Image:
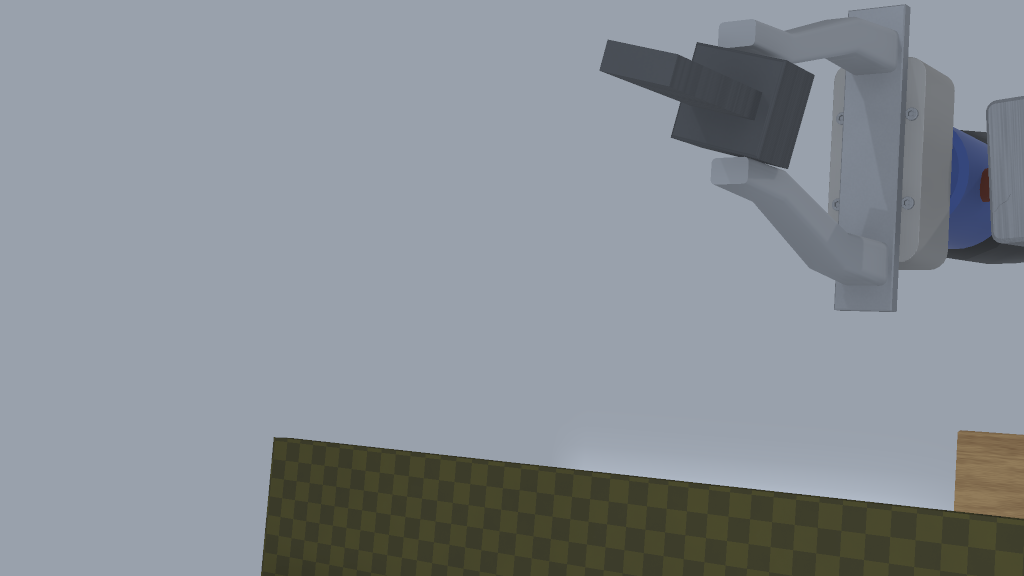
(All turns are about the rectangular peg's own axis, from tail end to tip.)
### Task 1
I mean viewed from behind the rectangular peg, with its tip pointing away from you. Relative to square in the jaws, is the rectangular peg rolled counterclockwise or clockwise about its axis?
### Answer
Counterclockwise
